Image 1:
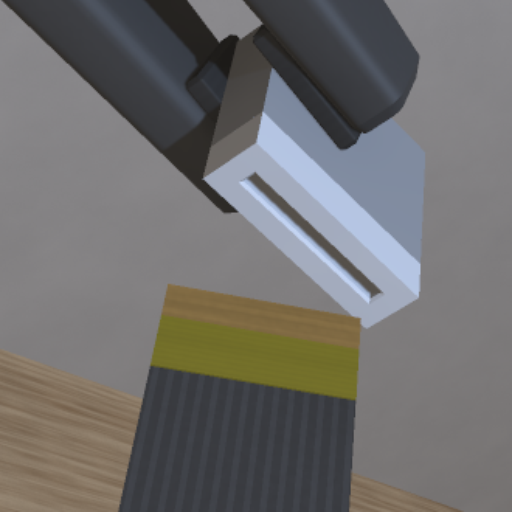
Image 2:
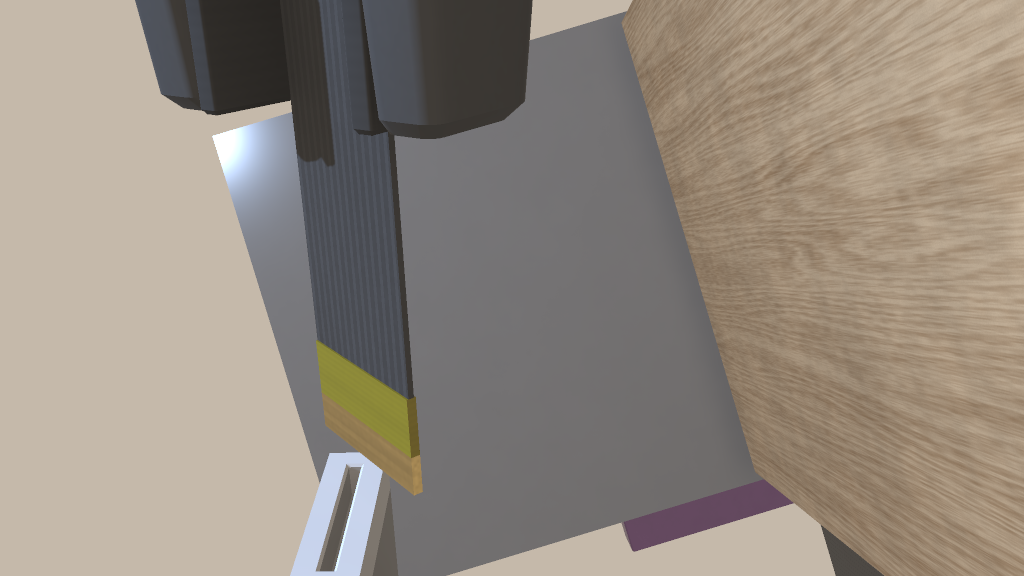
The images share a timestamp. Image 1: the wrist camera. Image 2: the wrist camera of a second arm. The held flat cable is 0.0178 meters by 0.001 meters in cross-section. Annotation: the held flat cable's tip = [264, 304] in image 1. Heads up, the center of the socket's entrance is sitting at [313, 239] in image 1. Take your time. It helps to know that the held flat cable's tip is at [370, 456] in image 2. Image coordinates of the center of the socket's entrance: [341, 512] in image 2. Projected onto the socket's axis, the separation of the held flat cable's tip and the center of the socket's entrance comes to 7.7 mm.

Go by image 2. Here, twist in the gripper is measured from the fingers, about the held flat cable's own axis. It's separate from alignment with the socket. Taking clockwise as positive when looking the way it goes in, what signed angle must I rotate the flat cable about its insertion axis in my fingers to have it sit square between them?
-16°
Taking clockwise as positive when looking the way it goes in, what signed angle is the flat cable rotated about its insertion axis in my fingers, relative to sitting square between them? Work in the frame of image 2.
16°
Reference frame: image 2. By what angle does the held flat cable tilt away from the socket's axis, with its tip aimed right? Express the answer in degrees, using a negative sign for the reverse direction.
0
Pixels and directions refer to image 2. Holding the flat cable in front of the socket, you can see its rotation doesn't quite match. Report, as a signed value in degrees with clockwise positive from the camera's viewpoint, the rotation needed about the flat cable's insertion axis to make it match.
+38 degrees
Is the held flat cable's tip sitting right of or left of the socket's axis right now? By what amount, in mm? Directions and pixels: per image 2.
right, 4 mm
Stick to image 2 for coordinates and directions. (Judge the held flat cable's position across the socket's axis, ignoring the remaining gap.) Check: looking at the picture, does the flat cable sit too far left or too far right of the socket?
Too far right
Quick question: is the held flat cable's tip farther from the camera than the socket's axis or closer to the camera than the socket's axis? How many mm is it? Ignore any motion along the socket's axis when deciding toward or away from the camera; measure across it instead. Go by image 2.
closer, 2 mm
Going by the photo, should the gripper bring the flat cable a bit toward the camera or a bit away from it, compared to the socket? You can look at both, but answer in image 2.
A bit away from the camera, 2 mm.
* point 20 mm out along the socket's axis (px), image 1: [292, 392]
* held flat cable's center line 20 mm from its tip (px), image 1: [240, 477]
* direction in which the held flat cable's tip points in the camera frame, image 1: [0.00, -0.56, 0.83]
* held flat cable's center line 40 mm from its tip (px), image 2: [332, 51]
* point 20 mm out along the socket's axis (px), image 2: [322, 341]
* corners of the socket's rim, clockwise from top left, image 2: [348, 465], [361, 464], [333, 569], [319, 569]
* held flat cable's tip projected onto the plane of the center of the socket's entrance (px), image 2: [377, 519]
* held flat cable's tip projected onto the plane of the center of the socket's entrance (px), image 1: [273, 250]
